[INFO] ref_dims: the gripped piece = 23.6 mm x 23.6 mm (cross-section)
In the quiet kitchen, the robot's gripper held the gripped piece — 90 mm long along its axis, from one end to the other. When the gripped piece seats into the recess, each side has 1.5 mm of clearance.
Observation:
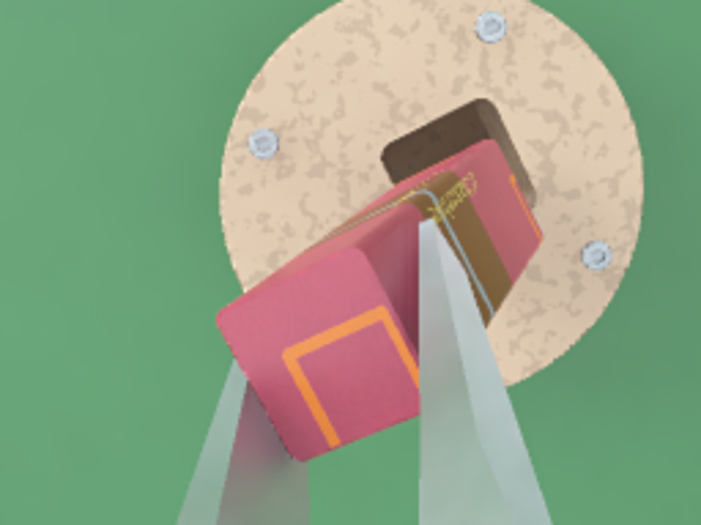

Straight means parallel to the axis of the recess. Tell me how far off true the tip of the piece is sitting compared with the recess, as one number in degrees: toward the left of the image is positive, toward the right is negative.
-18°
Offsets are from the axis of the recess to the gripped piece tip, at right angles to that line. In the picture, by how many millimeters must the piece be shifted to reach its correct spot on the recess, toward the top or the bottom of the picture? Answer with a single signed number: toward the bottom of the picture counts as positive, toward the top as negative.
-6 mm
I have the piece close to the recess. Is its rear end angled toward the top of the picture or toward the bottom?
Bottom
